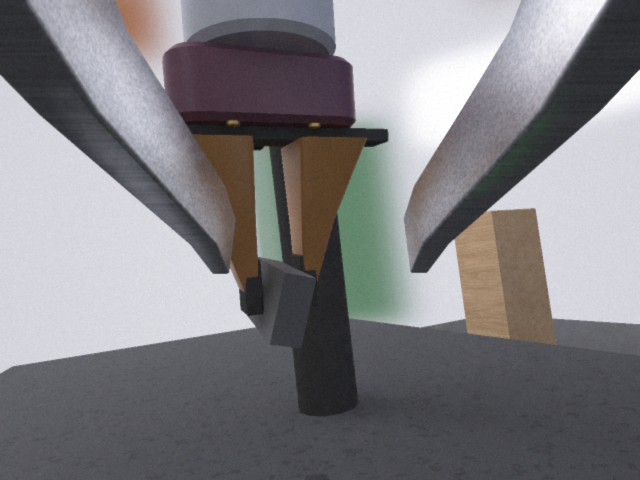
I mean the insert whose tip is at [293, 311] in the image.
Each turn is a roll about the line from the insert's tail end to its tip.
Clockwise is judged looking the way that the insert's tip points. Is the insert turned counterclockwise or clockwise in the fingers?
counterclockwise
